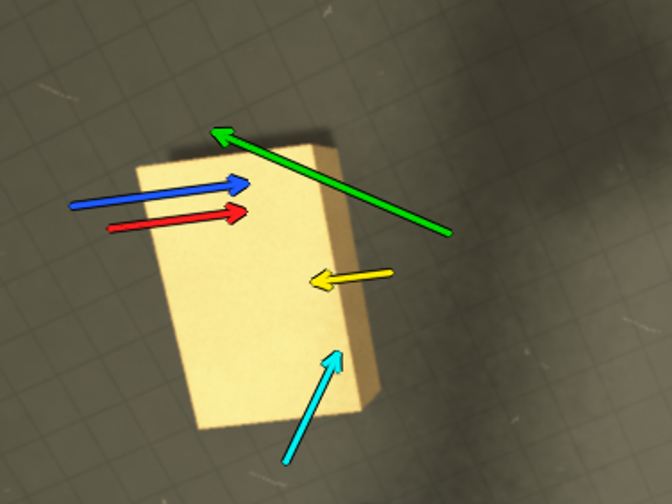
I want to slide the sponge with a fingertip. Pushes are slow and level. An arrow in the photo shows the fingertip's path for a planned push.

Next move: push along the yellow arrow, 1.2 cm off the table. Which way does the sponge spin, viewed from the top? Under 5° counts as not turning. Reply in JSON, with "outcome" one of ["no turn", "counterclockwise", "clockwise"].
{"outcome": "no turn"}

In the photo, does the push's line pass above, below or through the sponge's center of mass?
Through it

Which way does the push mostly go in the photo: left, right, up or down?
left
